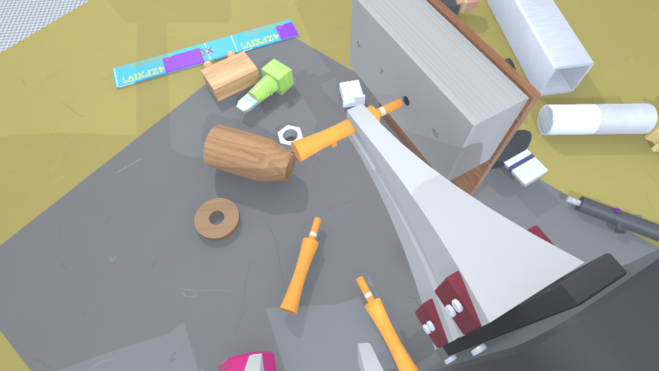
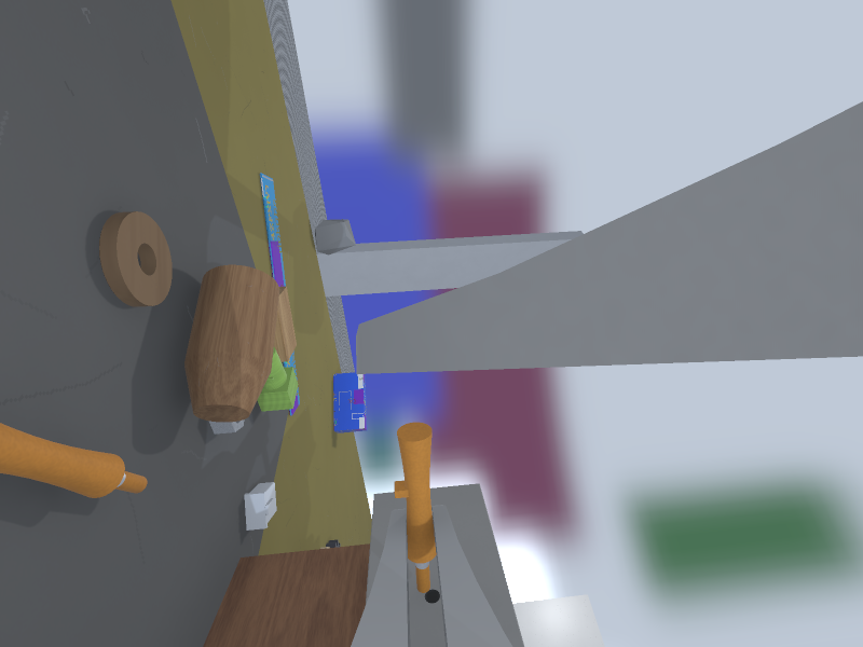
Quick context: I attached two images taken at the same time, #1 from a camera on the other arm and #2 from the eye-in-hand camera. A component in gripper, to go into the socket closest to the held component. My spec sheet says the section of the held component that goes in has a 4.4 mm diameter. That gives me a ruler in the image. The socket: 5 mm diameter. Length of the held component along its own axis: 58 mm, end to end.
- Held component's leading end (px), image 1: (400, 102)
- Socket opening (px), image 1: (406, 100)
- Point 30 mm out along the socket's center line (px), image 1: (353, 125)
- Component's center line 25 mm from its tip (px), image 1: (357, 123)
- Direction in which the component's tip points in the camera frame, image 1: [0.87, -0.44, 0.24]
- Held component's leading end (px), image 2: (423, 587)
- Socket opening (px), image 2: (432, 596)
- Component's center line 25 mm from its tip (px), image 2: (420, 525)
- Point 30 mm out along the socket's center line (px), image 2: (427, 519)
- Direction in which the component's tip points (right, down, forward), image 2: [0.03, 0.95, 0.31]
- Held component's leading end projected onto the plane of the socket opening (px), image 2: (424, 591)
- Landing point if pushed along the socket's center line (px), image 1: (402, 101)
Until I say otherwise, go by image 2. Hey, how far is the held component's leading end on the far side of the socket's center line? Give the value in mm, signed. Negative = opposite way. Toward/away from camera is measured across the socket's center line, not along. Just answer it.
2
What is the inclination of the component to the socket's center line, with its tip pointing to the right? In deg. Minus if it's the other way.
-1
